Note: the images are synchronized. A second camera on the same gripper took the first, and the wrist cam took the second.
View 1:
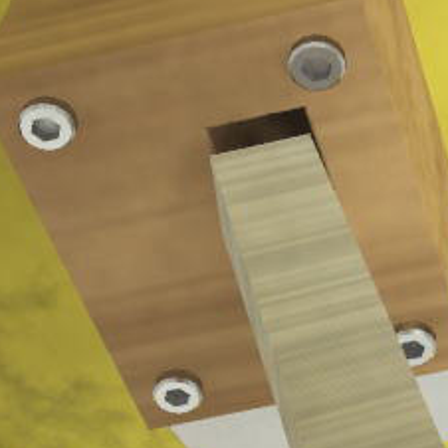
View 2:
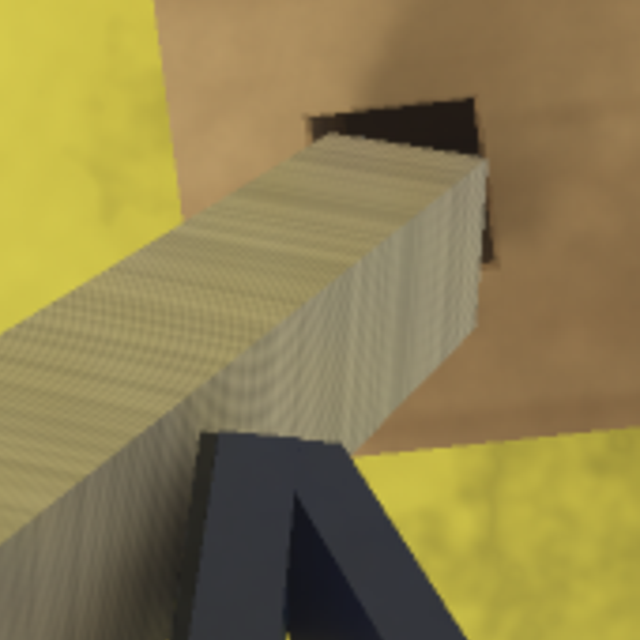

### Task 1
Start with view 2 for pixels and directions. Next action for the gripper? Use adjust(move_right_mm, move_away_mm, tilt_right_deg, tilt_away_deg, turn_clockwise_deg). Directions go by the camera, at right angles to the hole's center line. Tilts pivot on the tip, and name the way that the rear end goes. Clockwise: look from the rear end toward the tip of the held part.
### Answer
adjust(0.0, -0.6, 16, 5, -11)
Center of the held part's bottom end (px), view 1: [265, 183]
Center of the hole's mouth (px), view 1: [270, 159]
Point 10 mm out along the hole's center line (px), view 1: [262, 223]
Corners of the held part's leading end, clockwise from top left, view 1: [209, 156], [309, 133], [317, 210], [222, 232]
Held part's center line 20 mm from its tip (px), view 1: [319, 330]
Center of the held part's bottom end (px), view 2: [401, 229]
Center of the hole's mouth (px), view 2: [402, 190]
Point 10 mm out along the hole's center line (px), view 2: [400, 247]
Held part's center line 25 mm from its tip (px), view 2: [251, 348]
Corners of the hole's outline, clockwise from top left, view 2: [309, 118], [473, 99], [495, 263], [330, 282]
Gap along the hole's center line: 4.9 mm
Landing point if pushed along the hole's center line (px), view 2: [402, 201]
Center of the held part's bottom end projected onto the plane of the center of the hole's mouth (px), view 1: [268, 154]
